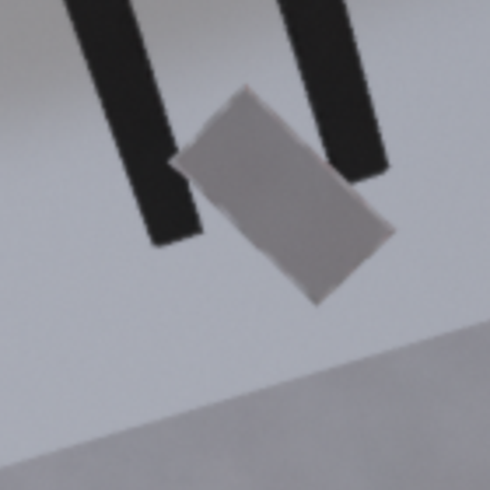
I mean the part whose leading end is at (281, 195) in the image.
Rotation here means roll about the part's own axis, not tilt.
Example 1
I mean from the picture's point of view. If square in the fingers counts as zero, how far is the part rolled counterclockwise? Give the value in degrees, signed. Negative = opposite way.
+27.2
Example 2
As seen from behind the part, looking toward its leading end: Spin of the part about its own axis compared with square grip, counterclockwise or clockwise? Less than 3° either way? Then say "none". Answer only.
clockwise
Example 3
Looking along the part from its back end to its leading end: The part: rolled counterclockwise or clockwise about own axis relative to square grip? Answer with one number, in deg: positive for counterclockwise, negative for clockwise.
-27.2
